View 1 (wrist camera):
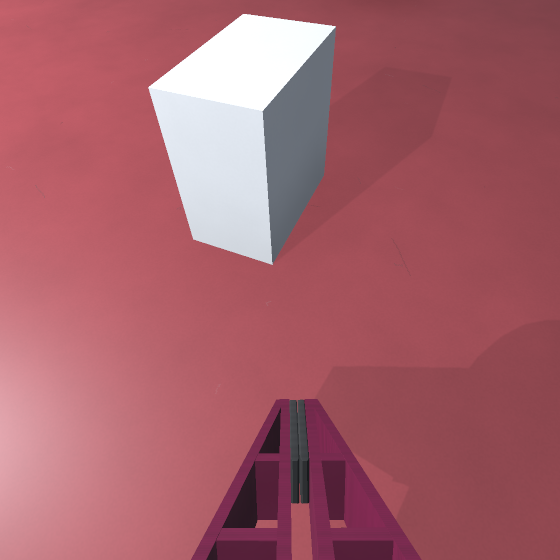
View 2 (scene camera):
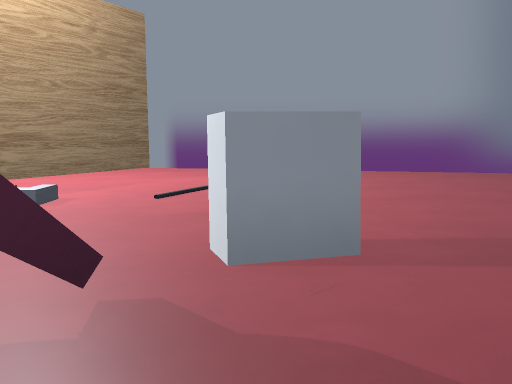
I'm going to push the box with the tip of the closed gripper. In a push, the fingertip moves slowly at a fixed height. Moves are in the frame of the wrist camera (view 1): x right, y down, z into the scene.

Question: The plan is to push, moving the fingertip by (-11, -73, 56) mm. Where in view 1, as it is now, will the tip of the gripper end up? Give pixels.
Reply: (266, 206)

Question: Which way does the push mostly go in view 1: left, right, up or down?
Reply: up

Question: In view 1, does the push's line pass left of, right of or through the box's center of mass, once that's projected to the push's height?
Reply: Through it

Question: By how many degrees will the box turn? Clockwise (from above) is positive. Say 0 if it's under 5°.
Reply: 0

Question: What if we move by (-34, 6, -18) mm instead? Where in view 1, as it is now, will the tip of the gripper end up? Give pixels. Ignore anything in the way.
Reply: (163, 468)

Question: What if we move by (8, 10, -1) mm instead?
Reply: (323, 454)

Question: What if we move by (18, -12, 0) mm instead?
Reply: (359, 376)
